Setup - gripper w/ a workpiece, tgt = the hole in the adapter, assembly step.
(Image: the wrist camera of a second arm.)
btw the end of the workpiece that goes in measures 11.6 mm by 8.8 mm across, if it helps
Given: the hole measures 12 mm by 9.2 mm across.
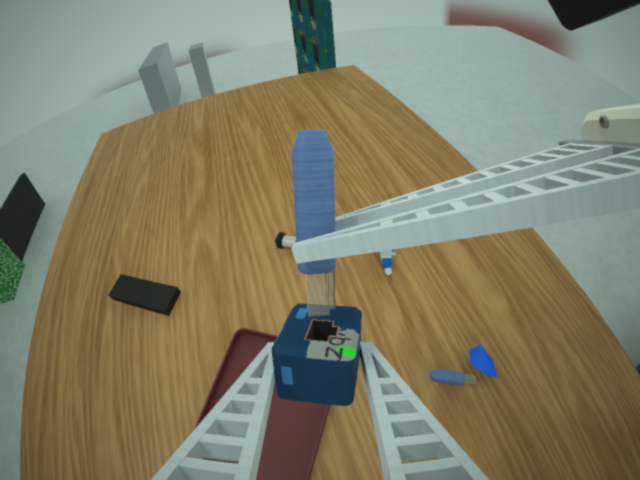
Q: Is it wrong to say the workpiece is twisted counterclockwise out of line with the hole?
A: No
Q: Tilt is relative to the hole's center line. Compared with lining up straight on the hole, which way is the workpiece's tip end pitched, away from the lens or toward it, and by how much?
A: Away from the lens, 2°
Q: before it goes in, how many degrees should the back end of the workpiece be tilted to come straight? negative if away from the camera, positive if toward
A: -2°
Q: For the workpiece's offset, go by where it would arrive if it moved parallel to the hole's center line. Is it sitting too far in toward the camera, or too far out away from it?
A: Too far out away from it
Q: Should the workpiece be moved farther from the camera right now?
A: No
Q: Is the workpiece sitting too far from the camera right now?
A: Yes
